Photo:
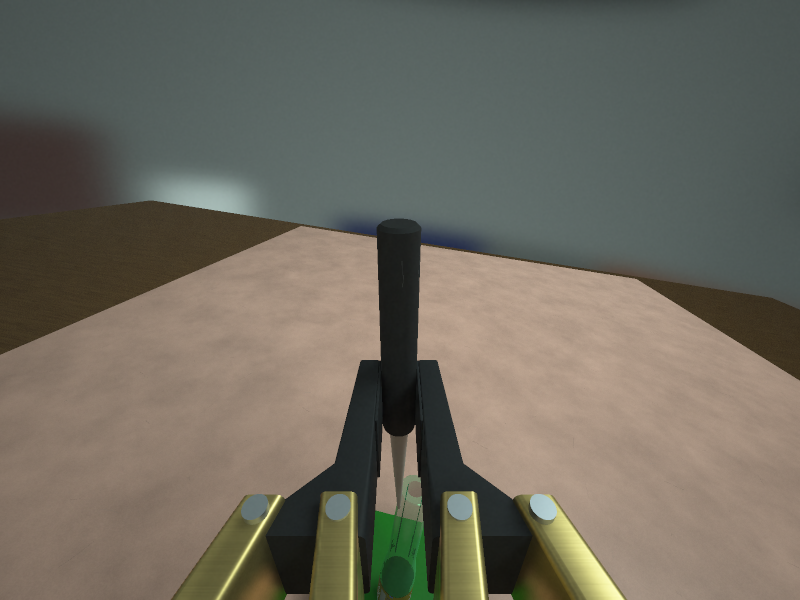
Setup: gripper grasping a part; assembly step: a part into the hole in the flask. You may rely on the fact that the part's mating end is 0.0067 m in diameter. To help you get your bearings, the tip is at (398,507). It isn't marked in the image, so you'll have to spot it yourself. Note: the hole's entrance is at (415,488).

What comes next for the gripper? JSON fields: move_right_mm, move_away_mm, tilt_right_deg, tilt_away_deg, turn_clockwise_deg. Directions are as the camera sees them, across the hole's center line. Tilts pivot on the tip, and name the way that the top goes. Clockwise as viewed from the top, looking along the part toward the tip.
{"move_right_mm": 5.5, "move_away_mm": 17.0, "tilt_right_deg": 6, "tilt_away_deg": 6, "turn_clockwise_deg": 0}
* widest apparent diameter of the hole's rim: 18 px
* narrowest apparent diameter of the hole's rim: 15 px
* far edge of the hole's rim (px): (417,481)
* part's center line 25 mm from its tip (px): (398,467)
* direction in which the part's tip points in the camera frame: [0.00, 0.89, 0.46]
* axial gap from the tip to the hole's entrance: 1.0 cm
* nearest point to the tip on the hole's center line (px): (418,474)
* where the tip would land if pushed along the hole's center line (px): (396,522)
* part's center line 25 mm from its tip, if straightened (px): (407,463)
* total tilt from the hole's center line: 8°
